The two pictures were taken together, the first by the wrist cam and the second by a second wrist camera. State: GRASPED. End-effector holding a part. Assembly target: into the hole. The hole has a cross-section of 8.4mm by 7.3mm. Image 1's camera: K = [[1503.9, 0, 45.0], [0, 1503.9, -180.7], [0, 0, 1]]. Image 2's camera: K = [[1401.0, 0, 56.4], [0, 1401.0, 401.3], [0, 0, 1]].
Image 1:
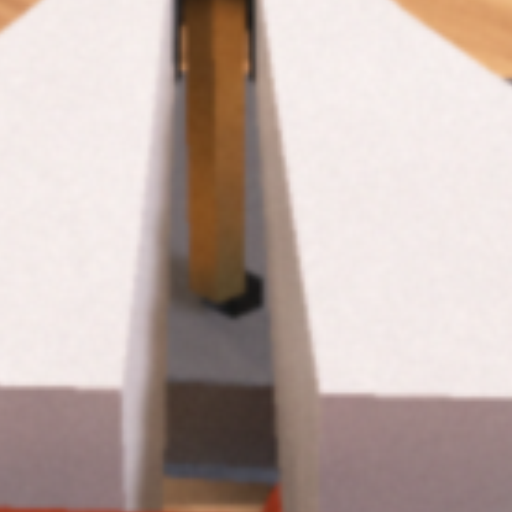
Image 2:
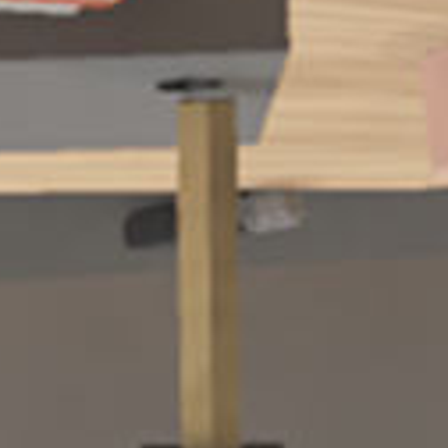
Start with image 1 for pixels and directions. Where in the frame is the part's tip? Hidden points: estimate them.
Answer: [217, 283]
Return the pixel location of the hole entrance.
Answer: [233, 291]
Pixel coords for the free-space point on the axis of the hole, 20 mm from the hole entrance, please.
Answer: [232, 174]
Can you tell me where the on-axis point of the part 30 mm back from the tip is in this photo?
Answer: [214, 76]
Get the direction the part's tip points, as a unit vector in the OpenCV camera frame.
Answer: [0.06, 0.90, 0.43]
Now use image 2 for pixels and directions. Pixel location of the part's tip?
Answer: [206, 99]
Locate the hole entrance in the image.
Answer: [189, 85]
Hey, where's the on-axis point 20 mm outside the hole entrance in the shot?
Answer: [192, 266]
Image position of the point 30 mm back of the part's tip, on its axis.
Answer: [210, 369]
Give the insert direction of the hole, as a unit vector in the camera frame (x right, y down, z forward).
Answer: [-0.02, -1.00, 0.00]
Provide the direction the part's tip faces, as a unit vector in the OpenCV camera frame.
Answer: [-0.03, -0.99, -0.14]
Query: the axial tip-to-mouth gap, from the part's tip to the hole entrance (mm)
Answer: 1.7 mm
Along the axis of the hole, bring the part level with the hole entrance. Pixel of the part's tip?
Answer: [206, 84]
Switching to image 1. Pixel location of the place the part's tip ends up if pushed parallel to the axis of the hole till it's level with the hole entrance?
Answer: [217, 292]
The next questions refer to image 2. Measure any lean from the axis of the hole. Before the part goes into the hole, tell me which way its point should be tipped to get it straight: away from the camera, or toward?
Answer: Away
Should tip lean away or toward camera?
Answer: away
